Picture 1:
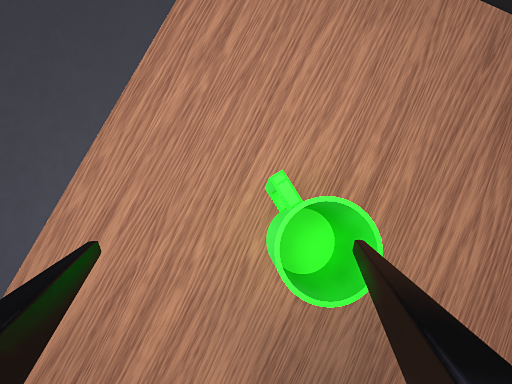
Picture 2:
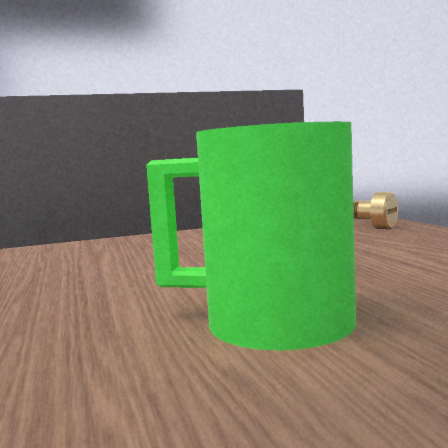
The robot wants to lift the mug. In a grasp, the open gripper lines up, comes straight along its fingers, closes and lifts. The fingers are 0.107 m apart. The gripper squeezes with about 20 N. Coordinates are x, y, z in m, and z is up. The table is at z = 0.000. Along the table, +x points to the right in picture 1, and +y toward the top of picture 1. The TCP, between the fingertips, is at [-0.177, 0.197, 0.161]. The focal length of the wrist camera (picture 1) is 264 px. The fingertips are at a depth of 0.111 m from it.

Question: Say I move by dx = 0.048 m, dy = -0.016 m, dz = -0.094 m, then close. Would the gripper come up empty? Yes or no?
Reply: No

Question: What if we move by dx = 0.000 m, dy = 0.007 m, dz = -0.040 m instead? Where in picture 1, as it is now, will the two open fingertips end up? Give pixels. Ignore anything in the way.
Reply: [140, 227] and [326, 227]

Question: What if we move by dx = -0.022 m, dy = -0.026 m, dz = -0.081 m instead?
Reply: [130, 272] and [281, 271]

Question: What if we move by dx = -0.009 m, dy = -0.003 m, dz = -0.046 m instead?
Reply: [128, 244] and [308, 243]

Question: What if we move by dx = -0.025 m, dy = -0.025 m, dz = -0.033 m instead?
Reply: [84, 288] and [285, 287]

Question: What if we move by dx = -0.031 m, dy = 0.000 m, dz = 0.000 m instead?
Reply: [26, 246] and [282, 245]

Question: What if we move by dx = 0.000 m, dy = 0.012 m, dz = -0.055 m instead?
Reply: [150, 218] and [319, 218]

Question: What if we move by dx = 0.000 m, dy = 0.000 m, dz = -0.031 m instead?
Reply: [132, 241] and [331, 240]

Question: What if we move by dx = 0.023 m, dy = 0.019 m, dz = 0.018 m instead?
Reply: [139, 198] and [431, 198]
